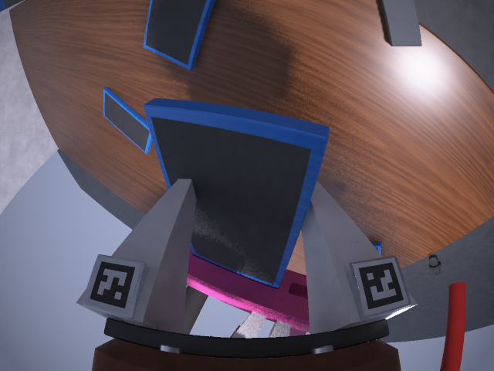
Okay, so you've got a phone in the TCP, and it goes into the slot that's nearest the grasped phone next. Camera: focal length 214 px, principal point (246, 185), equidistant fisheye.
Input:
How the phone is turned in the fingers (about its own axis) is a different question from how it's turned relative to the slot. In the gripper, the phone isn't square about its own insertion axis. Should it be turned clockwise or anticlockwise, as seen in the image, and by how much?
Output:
anticlockwise, 23°
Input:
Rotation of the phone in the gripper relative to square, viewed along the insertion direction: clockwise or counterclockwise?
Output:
Clockwise
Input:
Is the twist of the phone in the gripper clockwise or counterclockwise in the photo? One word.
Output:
clockwise
